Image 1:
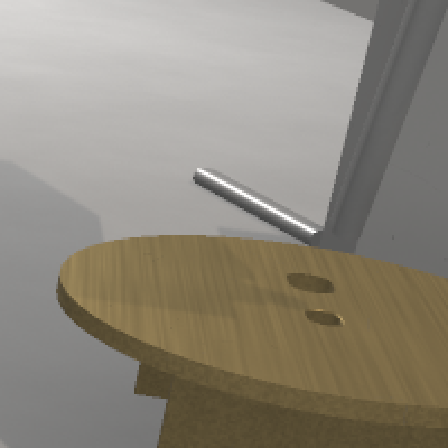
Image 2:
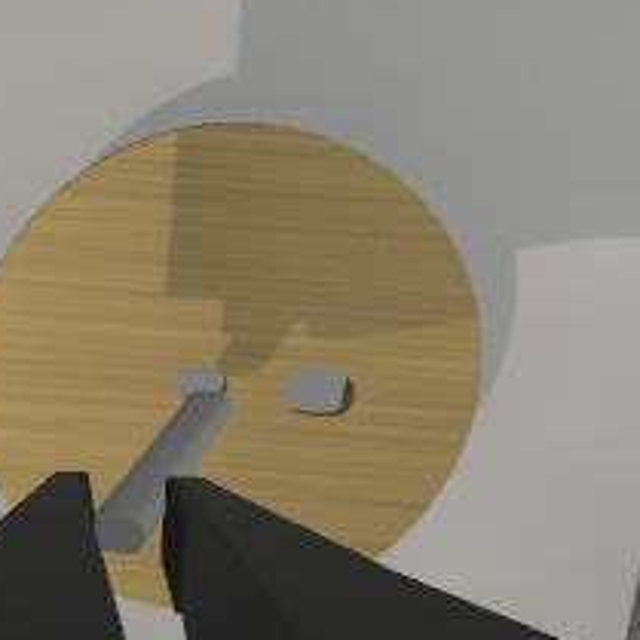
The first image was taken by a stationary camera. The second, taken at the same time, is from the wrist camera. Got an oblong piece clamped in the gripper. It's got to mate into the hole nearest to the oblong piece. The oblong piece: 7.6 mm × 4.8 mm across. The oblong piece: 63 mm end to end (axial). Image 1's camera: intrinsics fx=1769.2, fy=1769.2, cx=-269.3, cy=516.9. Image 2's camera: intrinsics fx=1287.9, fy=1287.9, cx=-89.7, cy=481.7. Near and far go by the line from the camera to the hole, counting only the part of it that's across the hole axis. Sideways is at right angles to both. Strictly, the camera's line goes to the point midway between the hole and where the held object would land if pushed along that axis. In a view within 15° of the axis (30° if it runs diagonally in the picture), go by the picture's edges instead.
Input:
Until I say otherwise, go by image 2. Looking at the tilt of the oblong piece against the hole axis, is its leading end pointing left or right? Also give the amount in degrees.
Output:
right, 16.1°

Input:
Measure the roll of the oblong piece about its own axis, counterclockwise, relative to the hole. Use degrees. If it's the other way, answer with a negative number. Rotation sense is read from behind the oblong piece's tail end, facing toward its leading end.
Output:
2.6

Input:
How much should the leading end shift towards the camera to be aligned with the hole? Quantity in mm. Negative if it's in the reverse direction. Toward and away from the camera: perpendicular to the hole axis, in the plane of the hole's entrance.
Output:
-1
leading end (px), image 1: [345, 228]
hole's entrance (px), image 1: [324, 317]
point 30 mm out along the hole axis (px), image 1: [367, 144]
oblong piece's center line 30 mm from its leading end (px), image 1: [405, 66]
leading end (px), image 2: [210, 405]
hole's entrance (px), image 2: [201, 384]
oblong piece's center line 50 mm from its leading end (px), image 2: [140, 500]
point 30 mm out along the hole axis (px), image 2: [226, 430]
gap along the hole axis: 16 mm
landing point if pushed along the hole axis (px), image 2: [198, 382]
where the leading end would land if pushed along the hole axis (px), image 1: [322, 318]
